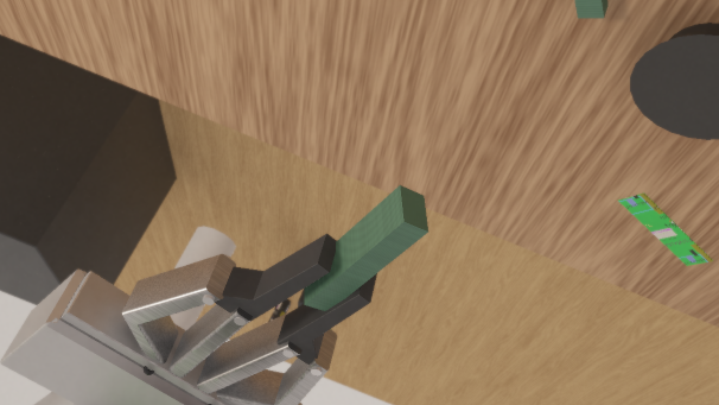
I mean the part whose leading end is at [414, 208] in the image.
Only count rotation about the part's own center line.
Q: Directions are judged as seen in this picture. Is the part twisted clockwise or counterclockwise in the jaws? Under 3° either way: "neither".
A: Counterclockwise
